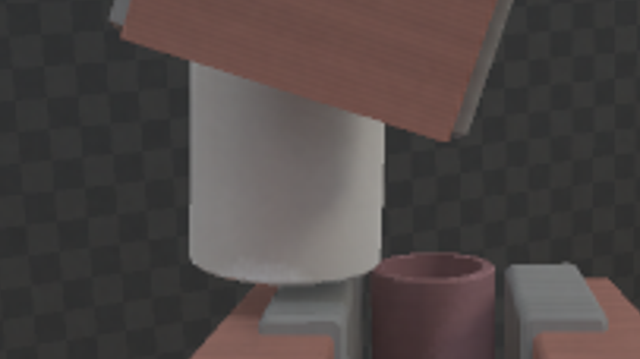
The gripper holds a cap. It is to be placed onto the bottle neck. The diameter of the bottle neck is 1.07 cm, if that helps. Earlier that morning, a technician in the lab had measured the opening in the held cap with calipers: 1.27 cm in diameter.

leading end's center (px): (285, 259)
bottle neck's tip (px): (432, 266)
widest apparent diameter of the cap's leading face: 189 px
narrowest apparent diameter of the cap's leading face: 50 px
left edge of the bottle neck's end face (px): (370, 267)
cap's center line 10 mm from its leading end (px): (287, 140)
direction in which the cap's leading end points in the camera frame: [-0.04, 0.97, 0.26]
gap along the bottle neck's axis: 1.8 mm
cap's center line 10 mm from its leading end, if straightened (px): (281, 140)
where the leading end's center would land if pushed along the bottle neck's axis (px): (286, 280)
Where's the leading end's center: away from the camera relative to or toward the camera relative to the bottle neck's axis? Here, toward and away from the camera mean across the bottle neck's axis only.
toward
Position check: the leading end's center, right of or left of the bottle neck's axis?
left
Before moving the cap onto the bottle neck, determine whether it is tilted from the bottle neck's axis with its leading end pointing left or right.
left
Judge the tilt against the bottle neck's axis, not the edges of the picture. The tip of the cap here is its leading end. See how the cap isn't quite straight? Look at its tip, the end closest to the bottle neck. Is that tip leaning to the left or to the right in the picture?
Left
